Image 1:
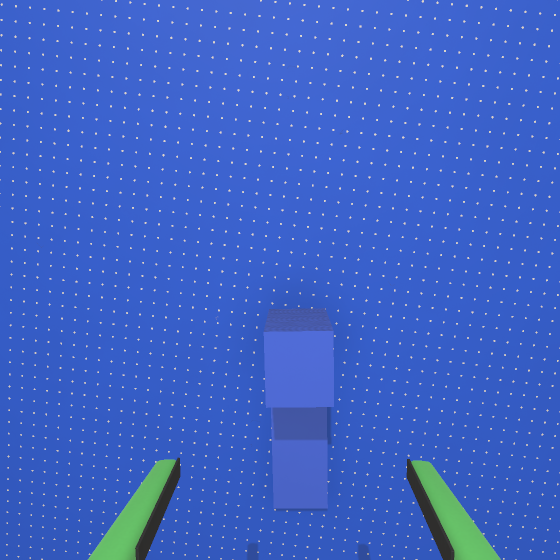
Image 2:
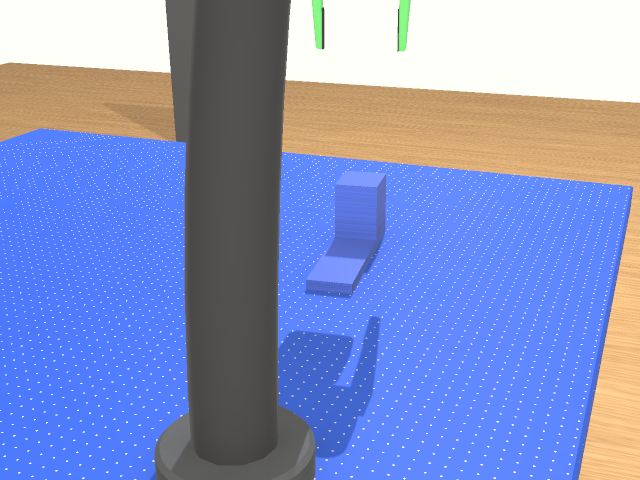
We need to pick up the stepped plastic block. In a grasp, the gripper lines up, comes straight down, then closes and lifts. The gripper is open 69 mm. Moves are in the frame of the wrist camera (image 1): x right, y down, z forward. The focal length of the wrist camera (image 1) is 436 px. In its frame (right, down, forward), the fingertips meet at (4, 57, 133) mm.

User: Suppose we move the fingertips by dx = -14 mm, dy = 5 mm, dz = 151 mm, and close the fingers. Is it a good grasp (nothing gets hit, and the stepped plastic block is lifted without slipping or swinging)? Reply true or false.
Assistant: false

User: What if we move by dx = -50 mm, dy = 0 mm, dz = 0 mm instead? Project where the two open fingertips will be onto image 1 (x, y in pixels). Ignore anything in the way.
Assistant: (17, 466) and (241, 467)

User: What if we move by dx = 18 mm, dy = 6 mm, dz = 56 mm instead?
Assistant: (250, 426) and (410, 426)

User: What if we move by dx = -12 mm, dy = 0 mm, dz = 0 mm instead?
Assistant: (142, 466) and (368, 467)

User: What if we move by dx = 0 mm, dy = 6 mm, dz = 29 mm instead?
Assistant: (198, 450) and (384, 451)

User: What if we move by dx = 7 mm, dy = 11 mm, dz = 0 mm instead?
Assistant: (202, 502) and (429, 504)

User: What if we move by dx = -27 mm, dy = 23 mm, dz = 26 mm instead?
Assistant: (123, 500) and (312, 501)

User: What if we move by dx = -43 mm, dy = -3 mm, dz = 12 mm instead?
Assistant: (59, 443) and (265, 444)
